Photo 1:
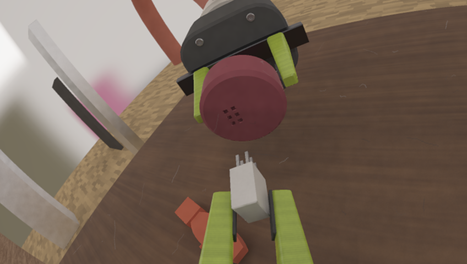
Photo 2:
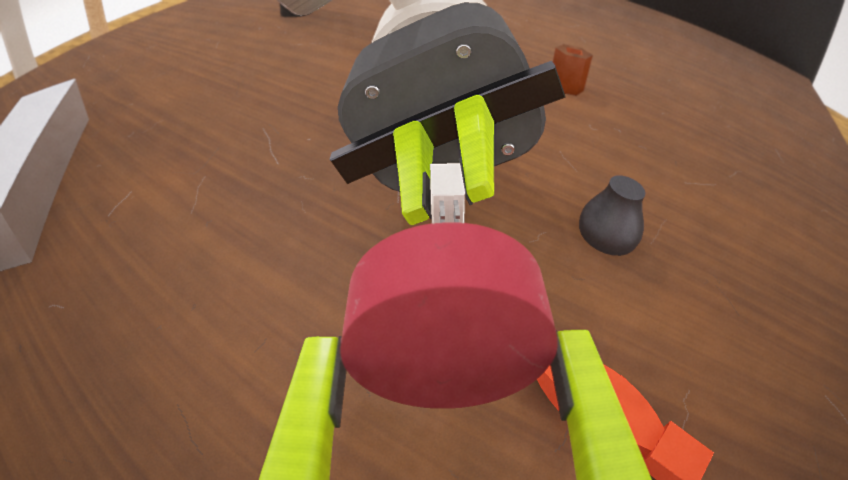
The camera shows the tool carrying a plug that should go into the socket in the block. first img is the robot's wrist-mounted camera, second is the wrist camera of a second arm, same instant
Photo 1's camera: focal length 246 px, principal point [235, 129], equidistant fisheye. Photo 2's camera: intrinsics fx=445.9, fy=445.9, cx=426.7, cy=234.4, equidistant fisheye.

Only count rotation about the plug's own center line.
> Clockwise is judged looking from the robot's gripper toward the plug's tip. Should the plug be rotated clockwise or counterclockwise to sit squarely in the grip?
clockwise
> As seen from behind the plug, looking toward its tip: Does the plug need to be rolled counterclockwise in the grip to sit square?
no
